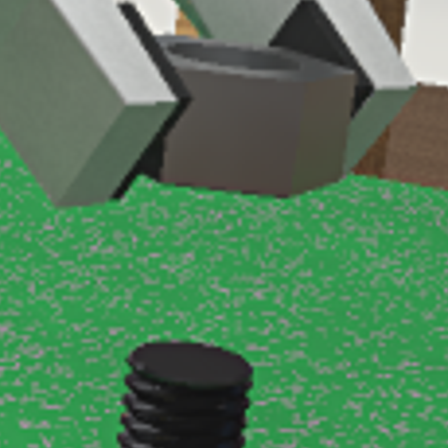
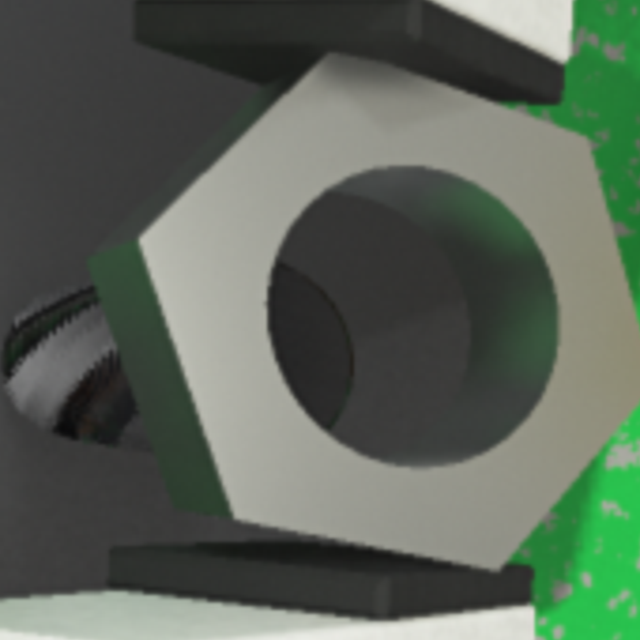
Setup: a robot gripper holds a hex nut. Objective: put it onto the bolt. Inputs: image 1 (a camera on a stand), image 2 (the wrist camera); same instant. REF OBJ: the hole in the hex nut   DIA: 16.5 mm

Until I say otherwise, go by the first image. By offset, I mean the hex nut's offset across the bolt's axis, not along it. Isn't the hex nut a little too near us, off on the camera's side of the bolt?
No
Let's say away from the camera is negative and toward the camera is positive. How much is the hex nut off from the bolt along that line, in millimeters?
-1.9 mm
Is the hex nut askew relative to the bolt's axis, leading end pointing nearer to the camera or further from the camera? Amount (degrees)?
1 degree nearer
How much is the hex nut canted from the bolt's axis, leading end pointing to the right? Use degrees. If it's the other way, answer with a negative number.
-1
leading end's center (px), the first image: (218, 168)
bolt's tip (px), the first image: (191, 359)
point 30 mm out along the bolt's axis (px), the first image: (219, 118)
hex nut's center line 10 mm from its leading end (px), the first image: (229, 86)
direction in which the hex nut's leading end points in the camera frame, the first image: [-0.13, 0.96, 0.24]
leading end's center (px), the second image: (341, 328)
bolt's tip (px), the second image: (250, 361)
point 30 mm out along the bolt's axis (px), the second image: (391, 358)
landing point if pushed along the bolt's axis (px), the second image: (238, 335)
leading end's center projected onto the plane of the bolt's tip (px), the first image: (196, 355)
